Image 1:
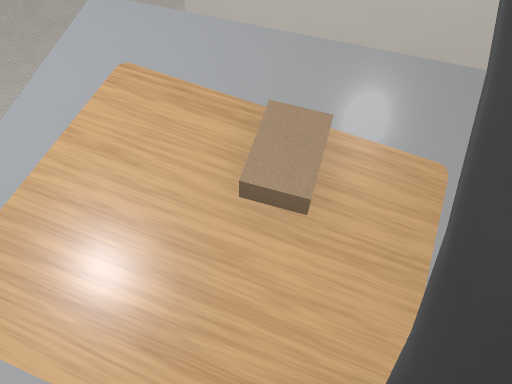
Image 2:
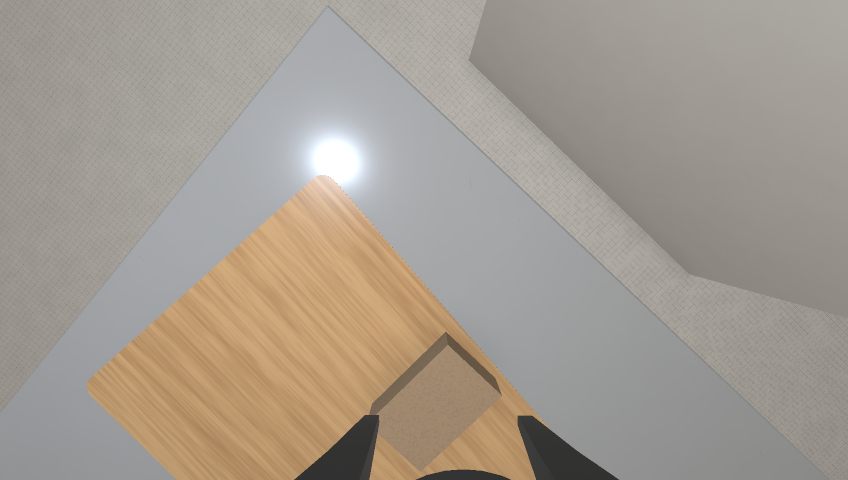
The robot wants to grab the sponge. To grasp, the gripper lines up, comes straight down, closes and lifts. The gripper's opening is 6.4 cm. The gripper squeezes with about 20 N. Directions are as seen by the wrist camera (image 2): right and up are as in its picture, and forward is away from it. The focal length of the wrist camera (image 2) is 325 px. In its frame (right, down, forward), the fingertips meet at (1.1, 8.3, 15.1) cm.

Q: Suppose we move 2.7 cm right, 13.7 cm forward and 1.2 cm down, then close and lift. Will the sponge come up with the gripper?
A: No.

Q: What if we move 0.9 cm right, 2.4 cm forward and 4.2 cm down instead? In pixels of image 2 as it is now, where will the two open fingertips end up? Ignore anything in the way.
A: (401, 473) and (520, 474)

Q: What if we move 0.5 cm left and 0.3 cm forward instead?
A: (369, 415) and (505, 416)
